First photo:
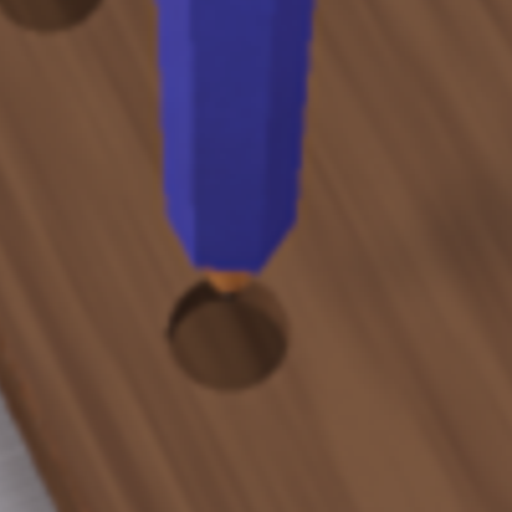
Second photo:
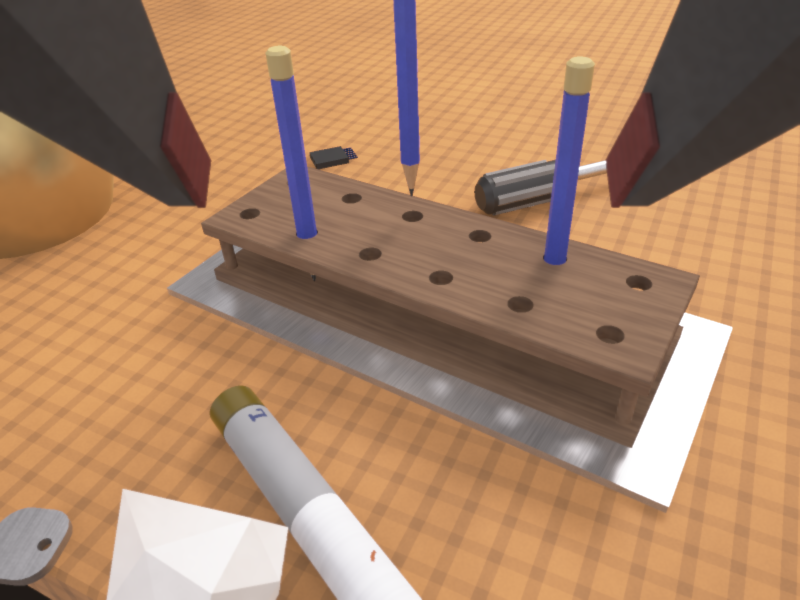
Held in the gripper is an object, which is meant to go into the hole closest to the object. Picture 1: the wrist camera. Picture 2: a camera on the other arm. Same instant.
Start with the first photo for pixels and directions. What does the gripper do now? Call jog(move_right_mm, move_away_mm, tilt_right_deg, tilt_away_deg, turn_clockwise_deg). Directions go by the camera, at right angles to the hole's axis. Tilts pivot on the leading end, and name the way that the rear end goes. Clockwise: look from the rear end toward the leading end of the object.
jog(0.0, 0.1, 0, 0, 0)
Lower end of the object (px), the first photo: (229, 292)
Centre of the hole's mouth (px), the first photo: (228, 333)
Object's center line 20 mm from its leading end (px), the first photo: (231, 189)
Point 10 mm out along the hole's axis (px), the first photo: (229, 287)
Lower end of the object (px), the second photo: (411, 195)
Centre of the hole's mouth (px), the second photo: (412, 216)
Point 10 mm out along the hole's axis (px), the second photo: (411, 194)
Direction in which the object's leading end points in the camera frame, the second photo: [0.04, 0.77, 0.63]
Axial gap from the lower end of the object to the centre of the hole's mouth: 9 mm
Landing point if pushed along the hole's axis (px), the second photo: (412, 216)
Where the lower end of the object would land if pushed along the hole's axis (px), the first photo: (228, 334)
